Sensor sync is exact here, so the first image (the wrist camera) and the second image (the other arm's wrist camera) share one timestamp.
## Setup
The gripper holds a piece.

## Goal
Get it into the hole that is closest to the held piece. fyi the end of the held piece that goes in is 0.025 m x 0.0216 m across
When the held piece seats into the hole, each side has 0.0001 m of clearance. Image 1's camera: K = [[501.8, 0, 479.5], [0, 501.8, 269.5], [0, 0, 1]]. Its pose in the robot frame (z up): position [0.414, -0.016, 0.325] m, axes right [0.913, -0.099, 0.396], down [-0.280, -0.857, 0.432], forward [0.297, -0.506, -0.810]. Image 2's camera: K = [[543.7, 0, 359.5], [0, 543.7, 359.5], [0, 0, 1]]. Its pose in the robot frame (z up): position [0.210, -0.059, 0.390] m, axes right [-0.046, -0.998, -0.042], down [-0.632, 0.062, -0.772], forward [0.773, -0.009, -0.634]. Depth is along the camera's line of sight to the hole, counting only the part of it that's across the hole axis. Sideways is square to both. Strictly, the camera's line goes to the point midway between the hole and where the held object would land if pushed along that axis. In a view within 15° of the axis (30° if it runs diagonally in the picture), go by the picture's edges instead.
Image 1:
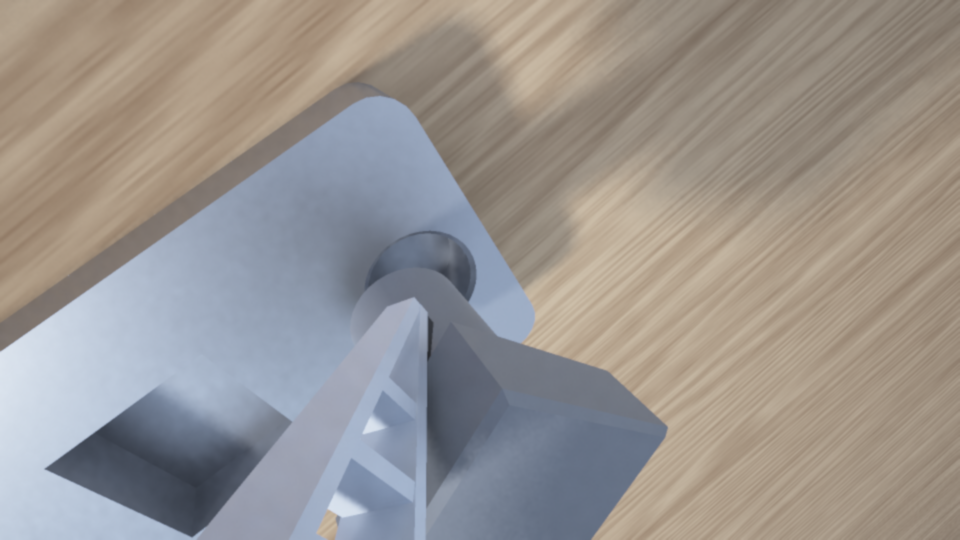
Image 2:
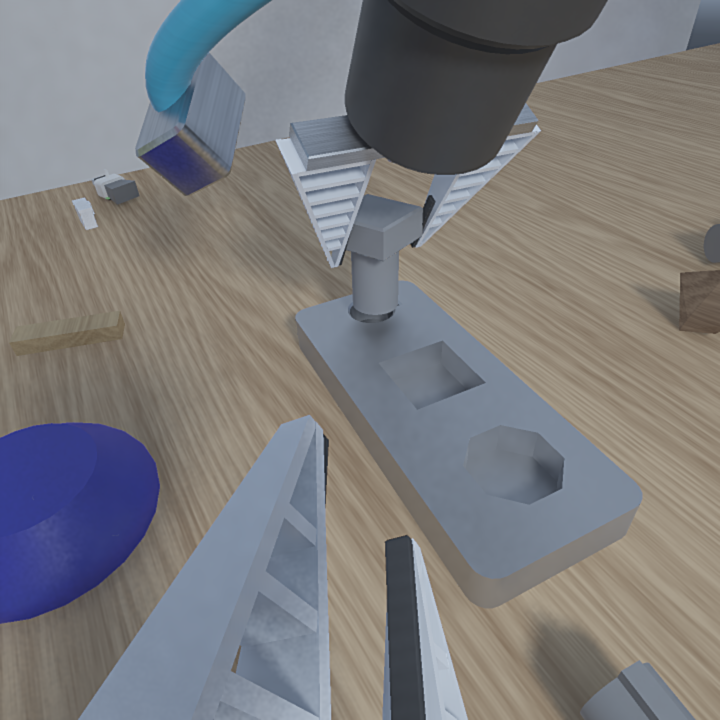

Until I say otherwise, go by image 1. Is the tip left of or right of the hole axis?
left

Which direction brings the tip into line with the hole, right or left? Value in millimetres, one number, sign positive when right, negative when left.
6.0

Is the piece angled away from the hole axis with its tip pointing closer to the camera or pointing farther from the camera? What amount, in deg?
closer, 2°

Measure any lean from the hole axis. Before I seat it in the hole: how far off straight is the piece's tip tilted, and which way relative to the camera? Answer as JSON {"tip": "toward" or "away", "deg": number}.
{"tip": "toward", "deg": 2}

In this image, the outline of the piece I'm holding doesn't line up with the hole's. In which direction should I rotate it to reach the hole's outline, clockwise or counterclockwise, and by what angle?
Clockwise, 27°.

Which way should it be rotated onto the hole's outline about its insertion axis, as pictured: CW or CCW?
CW

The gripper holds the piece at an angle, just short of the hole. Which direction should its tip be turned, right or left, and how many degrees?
Right, 2 degrees

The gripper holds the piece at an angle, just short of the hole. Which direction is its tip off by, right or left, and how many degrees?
Left, 2 degrees
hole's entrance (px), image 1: (422, 285)
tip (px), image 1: (407, 318)
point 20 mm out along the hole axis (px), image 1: (458, 338)
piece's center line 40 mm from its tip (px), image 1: (509, 480)
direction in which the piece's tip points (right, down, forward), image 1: [-0.44, -0.44, 0.79]
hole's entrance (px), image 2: (371, 309)
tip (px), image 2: (375, 302)
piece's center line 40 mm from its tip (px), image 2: (374, 222)
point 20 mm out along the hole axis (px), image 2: (370, 273)
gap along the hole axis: 7.3 mm
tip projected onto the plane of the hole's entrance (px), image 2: (375, 315)
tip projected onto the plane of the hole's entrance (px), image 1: (397, 300)

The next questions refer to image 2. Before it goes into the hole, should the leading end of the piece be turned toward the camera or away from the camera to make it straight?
away

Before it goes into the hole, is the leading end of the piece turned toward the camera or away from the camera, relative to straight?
toward
